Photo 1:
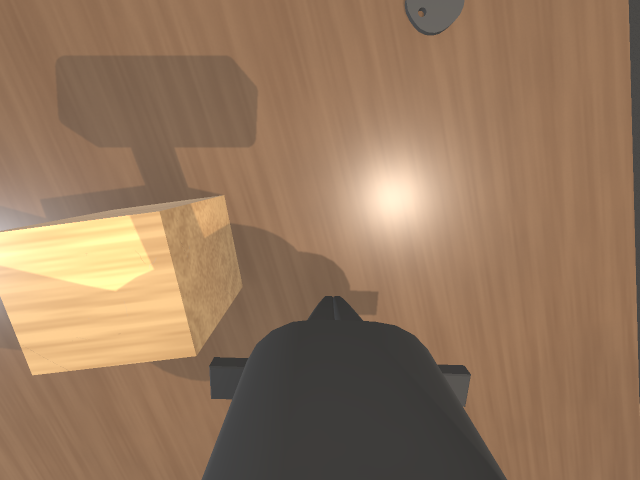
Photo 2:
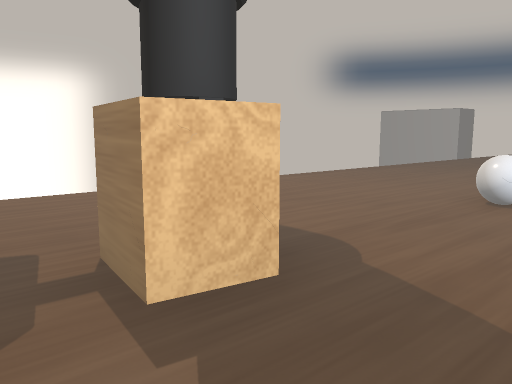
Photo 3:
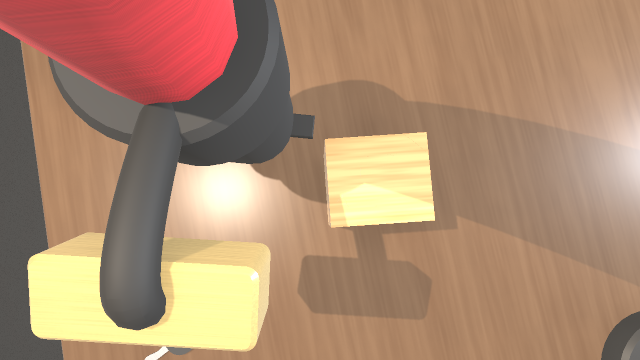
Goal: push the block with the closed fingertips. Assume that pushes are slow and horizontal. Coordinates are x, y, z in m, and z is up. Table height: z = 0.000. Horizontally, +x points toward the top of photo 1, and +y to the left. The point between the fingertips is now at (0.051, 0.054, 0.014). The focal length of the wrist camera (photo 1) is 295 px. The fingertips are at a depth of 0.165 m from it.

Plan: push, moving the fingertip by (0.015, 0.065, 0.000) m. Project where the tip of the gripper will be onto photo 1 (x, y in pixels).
(213, 284)

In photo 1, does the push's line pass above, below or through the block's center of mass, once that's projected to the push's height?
Below it

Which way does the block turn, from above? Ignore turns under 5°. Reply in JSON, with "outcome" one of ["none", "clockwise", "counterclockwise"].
{"outcome": "clockwise"}
